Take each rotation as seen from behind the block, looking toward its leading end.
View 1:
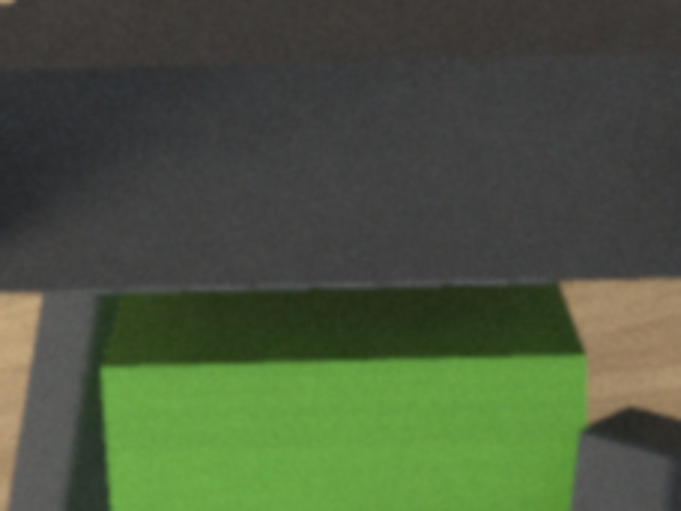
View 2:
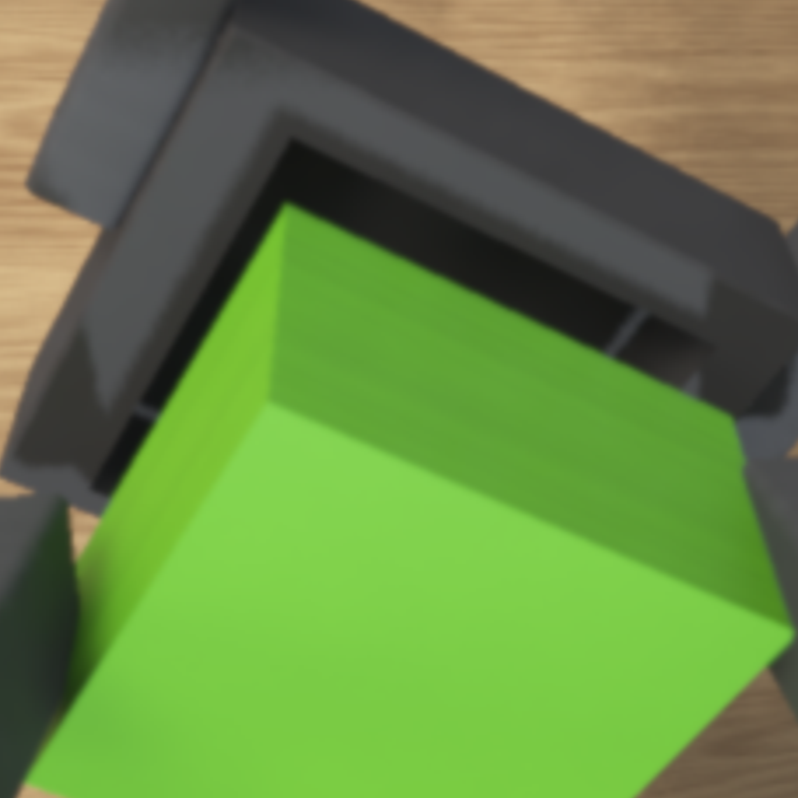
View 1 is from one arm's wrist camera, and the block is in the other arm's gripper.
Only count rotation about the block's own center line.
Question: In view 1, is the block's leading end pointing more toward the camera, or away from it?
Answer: toward
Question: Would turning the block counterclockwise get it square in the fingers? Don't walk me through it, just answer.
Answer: yes
